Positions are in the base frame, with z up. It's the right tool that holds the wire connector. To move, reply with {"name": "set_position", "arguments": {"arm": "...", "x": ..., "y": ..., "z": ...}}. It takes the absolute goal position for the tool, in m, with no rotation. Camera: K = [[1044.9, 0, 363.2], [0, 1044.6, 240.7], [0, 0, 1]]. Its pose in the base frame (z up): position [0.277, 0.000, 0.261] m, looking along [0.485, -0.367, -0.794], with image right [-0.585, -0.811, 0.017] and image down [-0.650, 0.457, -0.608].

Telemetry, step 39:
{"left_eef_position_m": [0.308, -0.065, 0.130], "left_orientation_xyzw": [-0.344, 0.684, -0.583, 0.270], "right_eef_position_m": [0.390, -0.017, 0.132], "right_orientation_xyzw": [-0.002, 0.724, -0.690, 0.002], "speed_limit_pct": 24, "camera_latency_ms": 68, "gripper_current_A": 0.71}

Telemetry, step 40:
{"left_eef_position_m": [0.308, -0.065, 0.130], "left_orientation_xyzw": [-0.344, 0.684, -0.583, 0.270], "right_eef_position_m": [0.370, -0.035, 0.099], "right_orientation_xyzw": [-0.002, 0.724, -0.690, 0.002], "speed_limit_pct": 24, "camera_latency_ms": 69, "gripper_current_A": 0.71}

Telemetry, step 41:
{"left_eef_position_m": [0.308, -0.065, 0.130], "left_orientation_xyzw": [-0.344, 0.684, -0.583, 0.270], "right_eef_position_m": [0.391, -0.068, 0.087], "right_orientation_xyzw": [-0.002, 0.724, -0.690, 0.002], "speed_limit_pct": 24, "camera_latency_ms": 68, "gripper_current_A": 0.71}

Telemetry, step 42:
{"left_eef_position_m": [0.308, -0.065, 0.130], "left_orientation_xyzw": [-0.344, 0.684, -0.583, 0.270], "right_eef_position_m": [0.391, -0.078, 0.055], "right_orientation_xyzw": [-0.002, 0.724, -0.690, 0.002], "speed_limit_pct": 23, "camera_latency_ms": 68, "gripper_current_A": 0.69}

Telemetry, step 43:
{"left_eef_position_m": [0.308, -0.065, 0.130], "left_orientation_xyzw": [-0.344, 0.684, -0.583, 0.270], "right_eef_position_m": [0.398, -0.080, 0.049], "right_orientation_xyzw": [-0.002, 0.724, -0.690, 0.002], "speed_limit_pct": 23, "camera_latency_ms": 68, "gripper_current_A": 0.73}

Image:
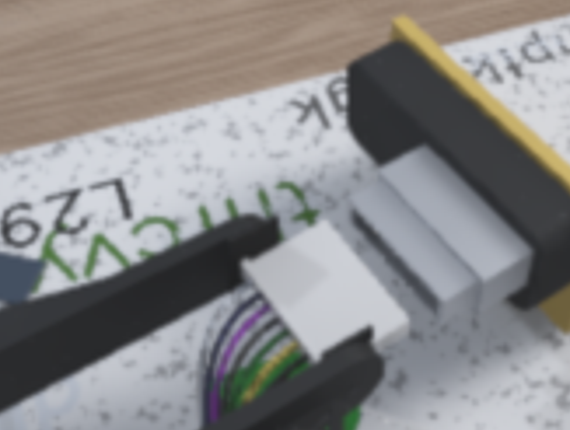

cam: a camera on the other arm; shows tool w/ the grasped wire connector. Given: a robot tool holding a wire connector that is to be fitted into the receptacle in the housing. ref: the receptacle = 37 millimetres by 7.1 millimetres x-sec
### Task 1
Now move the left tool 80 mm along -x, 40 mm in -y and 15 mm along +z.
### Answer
{"name": "set_position", "arguments": {"arm": "left", "x": 0.228, "y": -0.105, "z": 0.145}}
